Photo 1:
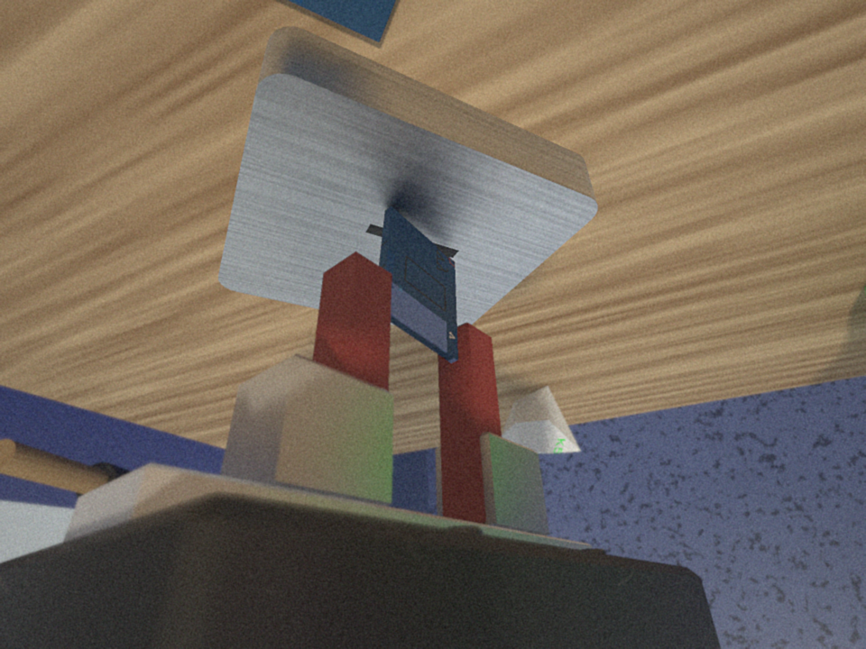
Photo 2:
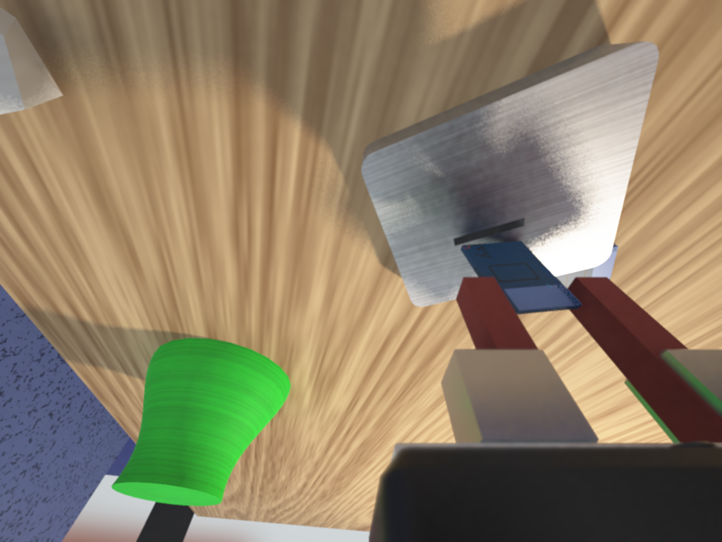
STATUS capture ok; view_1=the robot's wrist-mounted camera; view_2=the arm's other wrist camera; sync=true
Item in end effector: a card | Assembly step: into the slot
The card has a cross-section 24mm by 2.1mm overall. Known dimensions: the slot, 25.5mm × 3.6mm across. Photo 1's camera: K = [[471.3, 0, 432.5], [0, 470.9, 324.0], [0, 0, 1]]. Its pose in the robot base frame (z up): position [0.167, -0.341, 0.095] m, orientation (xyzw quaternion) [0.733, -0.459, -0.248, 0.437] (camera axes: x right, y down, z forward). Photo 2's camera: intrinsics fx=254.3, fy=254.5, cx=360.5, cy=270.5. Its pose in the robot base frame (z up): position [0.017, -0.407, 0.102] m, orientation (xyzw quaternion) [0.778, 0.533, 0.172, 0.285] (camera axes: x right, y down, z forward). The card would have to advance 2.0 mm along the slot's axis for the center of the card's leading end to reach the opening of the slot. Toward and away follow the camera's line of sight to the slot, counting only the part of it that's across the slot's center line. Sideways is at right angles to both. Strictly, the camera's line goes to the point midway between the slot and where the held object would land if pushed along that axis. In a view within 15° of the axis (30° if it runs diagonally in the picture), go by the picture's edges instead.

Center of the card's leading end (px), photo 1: (421, 237)
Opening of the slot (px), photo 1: (413, 241)
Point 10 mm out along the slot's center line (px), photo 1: (414, 272)
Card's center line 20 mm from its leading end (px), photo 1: (420, 295)
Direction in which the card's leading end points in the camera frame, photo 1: [0.01, -0.78, 0.63]
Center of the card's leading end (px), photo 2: (490, 244)
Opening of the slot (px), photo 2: (488, 232)
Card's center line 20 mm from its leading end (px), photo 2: (520, 281)
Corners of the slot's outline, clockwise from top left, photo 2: (453, 238), (524, 217), (524, 225), (454, 245)
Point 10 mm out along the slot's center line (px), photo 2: (498, 247)
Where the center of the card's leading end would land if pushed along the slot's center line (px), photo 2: (489, 242)
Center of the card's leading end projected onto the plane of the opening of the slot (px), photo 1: (421, 231)
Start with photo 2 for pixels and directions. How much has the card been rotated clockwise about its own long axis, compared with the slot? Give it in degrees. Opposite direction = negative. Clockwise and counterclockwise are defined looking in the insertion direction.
22
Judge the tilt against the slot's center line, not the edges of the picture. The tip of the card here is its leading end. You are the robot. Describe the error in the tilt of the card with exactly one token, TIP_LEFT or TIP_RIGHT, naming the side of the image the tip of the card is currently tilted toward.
TIP_LEFT
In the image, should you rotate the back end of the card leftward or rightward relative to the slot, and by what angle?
Leftward, 4°
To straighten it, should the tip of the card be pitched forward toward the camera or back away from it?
The tip should be pitched back away from the camera.
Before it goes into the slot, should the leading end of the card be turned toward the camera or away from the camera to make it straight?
away
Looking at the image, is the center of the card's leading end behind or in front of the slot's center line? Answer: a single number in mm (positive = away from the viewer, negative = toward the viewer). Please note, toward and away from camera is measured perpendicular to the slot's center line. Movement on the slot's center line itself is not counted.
4.3
